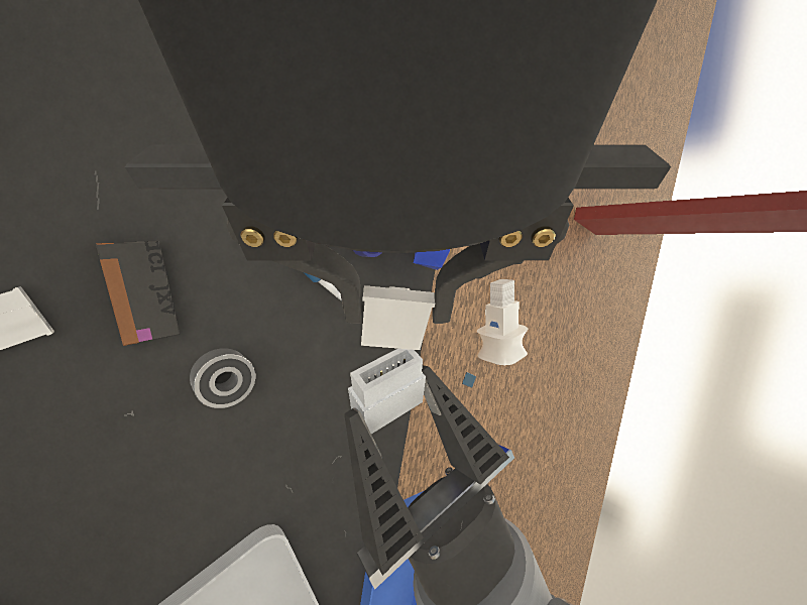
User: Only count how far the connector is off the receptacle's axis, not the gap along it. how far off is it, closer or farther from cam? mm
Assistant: farther, 3.4 mm
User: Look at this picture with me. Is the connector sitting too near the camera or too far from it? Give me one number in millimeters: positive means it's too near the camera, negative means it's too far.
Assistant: -3.4 mm
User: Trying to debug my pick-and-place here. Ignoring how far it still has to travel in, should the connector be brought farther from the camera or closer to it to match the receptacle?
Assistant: Closer
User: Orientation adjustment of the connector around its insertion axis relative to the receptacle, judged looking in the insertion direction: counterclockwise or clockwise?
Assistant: counterclockwise
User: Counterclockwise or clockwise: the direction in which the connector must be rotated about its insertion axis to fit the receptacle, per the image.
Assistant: counterclockwise
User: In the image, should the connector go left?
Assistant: Yes
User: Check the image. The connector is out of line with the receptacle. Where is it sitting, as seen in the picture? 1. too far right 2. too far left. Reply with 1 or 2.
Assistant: 1
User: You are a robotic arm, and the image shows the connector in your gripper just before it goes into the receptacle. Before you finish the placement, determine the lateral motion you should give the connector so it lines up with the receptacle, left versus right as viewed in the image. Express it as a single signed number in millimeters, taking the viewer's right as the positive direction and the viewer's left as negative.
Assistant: -1.5 mm
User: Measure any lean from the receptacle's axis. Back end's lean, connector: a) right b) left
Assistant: a
